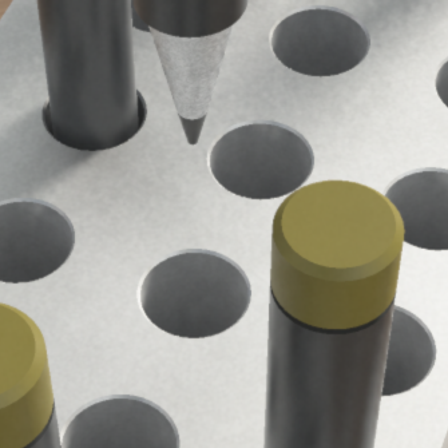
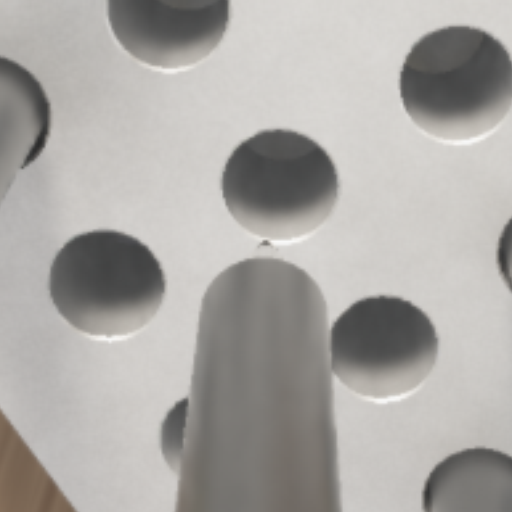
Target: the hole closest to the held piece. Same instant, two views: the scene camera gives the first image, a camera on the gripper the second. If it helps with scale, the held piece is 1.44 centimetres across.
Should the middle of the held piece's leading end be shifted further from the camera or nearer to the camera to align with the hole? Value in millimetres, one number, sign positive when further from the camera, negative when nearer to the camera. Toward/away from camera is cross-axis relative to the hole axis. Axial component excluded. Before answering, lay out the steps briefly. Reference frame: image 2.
Image 2: leading end at (265, 245), hole at (279, 186)
Image 1: leading end at (192, 140), hole at (194, 292)
Let g be the gap along the axis, d the offset away from image 2's camera, and s the offset to the right in image 2
s ≈ -1.5 mm
In image 2 it looks 7.5 mm out along the axis: 0.28 g + 0.96 d + 0.01 s = 7.5
In image 1 it looks 20.8 mm out along the axis: 0.61 g - 0.44 d - 0.66 s = 20.8
Solving: g = 31.5 mm, d = -1.4 mm
Final answer: +1.4
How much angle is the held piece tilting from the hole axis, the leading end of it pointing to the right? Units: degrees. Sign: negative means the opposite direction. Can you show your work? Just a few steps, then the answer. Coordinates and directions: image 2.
Leading end at (265, 245)
50 mm back along its center line: (261, 402)
If it were straight, that would be at (257, 402)
The difference has a component of 4.3 px to the right
At about 10.12 px/mm, that's 4.3 / 10.12 = 0.4 mm
Its back end leans asin(0.4 / 50) = 0° that way
Final answer: 0
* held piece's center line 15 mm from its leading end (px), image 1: (191, 61)
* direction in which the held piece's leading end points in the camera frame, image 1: [0.00, 0.56, 0.83]
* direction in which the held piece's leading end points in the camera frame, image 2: [-0.09, -0.37, 0.92]
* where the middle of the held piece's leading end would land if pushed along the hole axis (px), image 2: (269, 176)
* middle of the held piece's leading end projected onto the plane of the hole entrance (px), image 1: (195, 282)
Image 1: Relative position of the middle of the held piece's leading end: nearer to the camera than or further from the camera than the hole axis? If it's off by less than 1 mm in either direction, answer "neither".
further
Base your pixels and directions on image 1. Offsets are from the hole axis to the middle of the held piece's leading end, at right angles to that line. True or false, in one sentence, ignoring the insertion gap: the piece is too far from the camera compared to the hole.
True, it is too far from the camera.
